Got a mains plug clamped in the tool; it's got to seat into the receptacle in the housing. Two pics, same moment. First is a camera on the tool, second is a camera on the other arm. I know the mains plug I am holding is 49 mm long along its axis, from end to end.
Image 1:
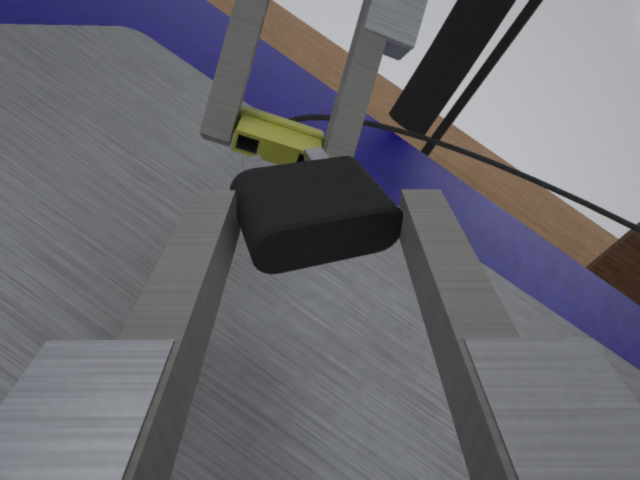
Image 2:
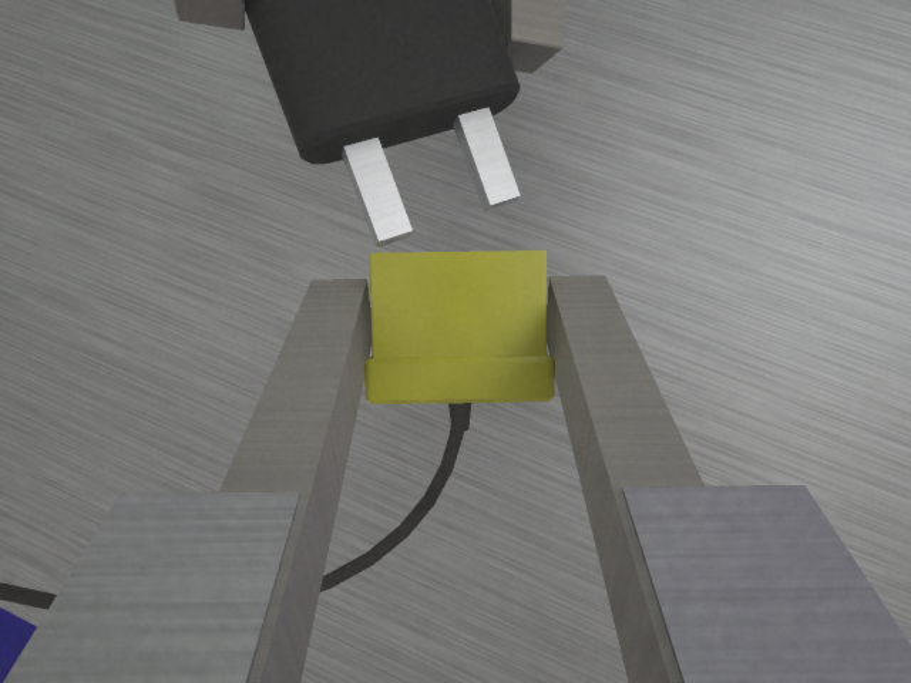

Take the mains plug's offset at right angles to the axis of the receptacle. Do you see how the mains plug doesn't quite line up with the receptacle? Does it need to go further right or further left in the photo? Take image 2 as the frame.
It needs to go further right.
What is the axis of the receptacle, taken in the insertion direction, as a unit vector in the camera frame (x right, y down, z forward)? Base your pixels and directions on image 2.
[0.01, 1.00, 0.09]
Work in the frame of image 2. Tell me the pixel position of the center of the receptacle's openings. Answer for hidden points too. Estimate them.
x=457, y=252
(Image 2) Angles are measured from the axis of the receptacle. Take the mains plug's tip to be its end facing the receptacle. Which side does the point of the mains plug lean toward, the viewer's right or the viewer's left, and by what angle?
The viewer's right, 19.4°
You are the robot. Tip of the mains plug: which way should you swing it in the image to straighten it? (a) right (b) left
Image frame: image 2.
b
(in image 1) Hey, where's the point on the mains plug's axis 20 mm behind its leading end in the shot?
x=299, y=186
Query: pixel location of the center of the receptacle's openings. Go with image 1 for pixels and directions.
x=277, y=153
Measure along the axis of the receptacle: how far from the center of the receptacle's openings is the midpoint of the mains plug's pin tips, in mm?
5 mm
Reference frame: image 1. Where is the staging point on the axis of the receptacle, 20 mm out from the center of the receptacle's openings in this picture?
x=274, y=176
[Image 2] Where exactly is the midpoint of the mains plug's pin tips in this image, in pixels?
x=450, y=222
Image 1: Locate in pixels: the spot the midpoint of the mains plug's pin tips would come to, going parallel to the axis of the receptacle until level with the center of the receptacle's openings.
x=282, y=150
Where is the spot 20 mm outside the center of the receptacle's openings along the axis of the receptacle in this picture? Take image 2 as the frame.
x=456, y=143
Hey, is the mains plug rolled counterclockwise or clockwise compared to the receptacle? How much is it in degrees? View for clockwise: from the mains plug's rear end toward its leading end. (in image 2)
18.0° counterclockwise
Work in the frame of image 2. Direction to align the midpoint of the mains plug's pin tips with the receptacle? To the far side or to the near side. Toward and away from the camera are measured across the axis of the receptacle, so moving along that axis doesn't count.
Far side
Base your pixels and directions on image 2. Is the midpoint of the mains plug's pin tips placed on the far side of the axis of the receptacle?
No
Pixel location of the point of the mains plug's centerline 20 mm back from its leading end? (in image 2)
x=412, y=118
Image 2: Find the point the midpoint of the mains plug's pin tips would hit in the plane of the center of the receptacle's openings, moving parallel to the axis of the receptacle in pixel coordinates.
x=450, y=252
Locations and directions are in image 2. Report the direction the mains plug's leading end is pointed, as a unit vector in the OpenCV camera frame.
[0.35, 0.94, 0.06]
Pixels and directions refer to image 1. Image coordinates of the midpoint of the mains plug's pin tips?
x=281, y=156
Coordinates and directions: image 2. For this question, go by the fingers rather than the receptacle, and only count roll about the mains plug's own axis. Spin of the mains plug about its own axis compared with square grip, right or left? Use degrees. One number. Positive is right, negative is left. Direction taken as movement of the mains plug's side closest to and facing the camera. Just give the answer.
-2.8
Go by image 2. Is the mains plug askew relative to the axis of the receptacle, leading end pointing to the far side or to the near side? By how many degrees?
1.4° to the near side
